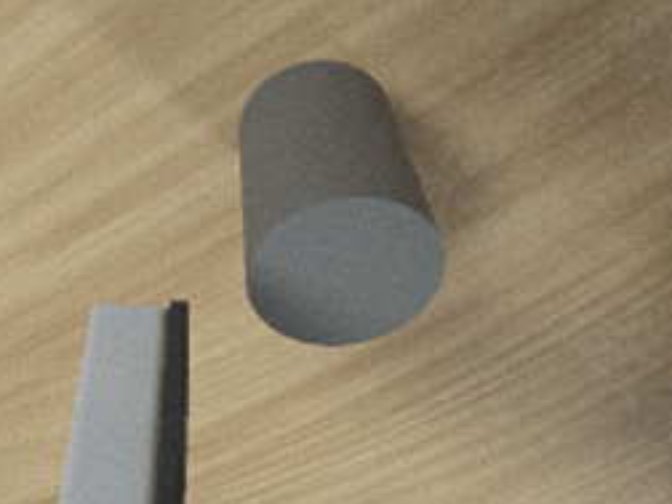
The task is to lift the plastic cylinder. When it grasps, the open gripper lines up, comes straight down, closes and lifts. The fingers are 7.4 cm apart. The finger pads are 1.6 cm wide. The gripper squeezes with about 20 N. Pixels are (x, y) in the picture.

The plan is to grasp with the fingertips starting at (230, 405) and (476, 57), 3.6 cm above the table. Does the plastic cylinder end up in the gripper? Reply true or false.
true
